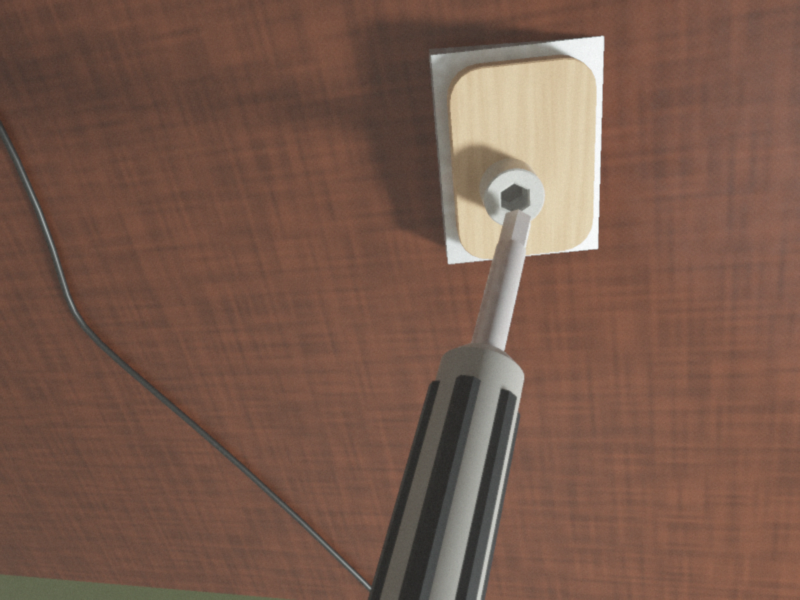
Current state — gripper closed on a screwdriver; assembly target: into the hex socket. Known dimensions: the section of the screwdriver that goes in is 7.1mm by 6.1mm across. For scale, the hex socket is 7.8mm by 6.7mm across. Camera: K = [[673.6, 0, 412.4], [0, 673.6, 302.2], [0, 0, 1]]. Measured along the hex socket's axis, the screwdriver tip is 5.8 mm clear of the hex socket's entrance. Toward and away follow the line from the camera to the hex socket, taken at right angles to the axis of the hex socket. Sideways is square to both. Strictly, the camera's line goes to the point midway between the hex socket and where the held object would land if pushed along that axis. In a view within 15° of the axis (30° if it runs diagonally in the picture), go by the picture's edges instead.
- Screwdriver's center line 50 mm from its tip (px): [474, 399]
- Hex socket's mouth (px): [514, 198]
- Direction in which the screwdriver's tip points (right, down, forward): [0.26, -0.80, 0.55]
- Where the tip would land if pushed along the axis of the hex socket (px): [514, 210]

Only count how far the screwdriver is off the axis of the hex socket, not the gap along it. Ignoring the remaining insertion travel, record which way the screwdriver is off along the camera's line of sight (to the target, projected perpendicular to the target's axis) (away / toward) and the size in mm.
Away, 2.6 mm

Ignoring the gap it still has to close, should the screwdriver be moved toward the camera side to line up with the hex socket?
Yes

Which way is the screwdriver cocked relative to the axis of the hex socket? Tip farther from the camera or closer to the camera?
Closer

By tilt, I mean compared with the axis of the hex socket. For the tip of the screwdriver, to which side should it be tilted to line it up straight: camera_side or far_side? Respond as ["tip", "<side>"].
["tip", "far_side"]
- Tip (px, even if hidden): [518, 218]

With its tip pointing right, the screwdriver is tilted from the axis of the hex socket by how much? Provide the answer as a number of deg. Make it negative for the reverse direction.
+28

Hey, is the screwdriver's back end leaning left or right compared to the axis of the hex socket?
Left

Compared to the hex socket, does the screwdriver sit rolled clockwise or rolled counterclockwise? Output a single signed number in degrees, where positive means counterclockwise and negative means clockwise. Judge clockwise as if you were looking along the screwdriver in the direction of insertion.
-4

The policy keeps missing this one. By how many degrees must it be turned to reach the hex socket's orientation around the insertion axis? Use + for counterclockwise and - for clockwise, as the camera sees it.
4°
